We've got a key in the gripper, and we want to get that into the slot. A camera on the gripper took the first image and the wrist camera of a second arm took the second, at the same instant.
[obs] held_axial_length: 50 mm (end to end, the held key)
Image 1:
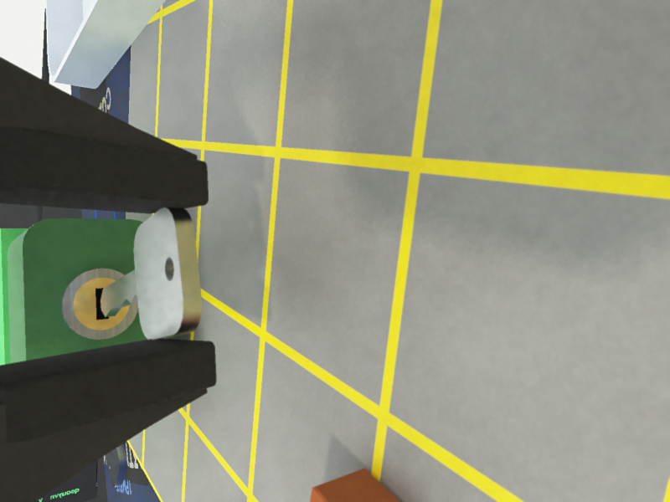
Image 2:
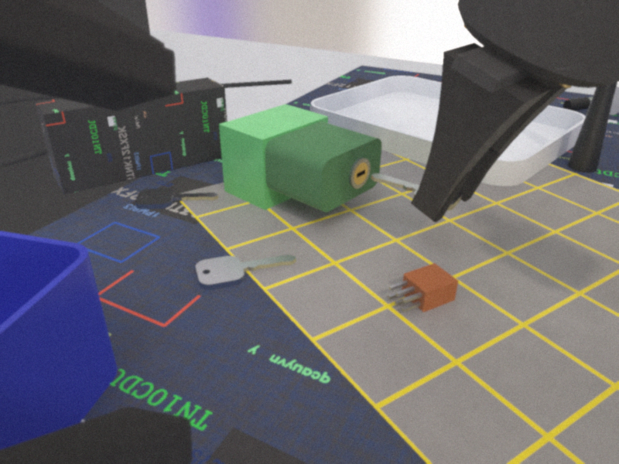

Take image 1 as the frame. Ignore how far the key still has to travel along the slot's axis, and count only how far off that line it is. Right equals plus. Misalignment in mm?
-0.9 mm
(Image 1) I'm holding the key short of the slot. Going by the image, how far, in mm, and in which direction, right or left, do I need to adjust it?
0.9 mm, right
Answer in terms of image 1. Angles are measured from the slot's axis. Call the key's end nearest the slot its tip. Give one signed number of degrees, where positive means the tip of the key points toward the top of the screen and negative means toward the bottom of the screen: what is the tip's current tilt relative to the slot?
-9
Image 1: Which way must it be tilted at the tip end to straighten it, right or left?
right
